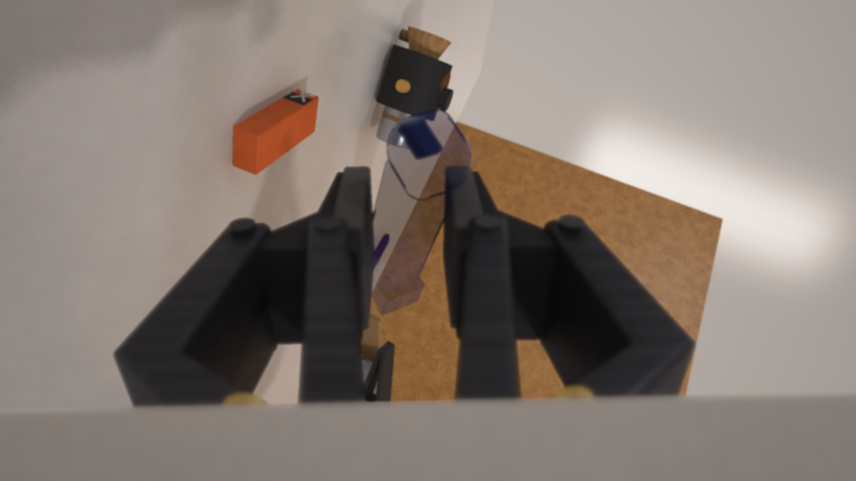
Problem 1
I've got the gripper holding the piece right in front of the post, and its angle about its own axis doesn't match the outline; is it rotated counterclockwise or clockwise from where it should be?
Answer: It's rotated 31° clockwise from where it should be.
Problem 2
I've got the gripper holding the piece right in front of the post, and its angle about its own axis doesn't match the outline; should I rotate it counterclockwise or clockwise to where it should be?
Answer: Rotate it 31° counterclockwise.
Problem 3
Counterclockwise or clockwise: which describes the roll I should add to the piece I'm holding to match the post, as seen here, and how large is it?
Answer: Counterclockwise, 31°.
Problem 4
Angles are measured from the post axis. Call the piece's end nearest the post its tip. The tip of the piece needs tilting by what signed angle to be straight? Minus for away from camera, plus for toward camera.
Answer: +5°
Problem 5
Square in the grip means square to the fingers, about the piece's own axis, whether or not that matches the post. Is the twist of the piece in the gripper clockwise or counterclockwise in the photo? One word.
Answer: counterclockwise
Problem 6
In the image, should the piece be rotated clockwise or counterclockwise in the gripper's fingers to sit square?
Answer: clockwise
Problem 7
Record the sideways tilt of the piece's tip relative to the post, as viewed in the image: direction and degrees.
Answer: Left, 8°
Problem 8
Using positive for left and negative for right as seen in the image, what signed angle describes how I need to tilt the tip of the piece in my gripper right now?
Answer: -8°
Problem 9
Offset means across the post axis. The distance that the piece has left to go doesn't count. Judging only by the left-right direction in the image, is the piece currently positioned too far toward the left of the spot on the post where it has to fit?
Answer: No
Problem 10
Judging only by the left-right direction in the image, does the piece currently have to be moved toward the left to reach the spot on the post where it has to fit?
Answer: Yes
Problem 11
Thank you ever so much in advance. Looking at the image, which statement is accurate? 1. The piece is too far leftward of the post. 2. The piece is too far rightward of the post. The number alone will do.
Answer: 2
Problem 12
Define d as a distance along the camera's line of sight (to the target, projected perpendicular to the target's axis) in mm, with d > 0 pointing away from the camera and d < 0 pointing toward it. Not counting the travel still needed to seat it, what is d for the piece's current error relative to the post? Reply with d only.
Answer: -5.7
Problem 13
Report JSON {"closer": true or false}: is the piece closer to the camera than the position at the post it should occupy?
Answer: {"closer": true}
